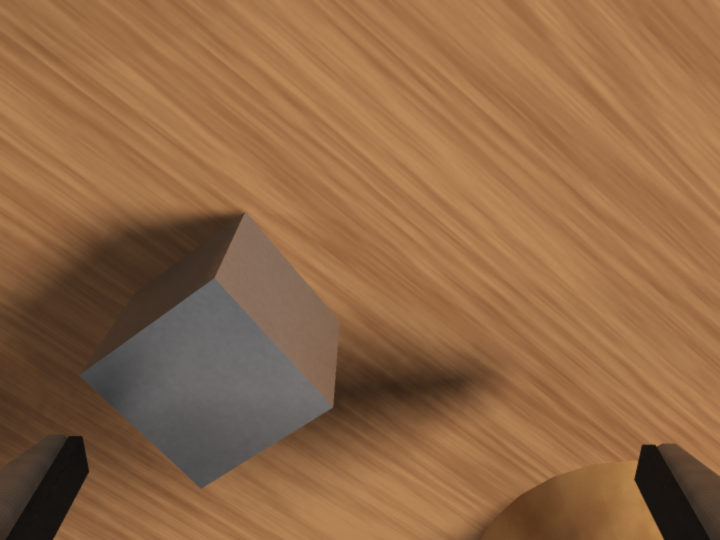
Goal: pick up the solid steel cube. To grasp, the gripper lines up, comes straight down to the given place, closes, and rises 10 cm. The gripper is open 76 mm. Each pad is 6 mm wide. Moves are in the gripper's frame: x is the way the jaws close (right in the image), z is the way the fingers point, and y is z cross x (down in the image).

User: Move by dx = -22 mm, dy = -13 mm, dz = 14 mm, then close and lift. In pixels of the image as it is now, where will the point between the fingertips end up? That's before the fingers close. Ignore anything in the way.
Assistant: (218, 324)

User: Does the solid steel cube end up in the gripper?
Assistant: Yes

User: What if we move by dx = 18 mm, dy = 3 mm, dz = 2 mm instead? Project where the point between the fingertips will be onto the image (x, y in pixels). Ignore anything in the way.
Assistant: (484, 464)

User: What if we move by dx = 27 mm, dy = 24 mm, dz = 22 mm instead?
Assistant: (511, 480)
